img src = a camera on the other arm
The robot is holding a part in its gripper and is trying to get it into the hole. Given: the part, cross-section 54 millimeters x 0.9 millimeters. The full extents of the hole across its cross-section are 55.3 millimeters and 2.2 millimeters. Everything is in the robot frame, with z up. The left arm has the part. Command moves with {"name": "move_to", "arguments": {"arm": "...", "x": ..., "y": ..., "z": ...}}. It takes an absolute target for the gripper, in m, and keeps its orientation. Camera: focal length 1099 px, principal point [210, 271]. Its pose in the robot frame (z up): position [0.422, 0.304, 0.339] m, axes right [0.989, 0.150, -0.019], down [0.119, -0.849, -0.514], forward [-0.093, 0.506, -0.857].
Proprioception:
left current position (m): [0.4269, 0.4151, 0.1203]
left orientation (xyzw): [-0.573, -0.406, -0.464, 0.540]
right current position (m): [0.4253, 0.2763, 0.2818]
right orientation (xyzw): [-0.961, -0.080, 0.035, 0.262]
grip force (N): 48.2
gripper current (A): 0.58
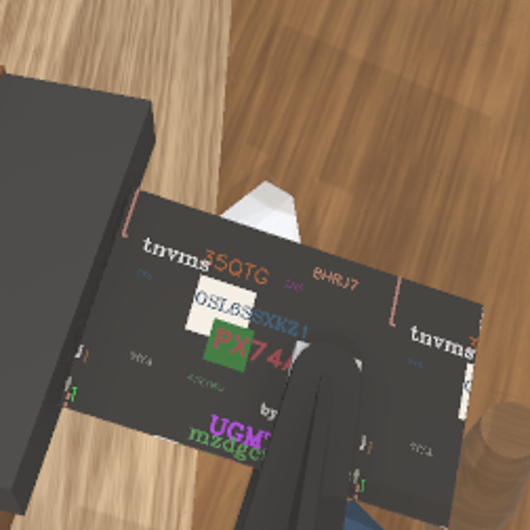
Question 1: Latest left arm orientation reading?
[-0.573, -0.406, -0.464, 0.540]
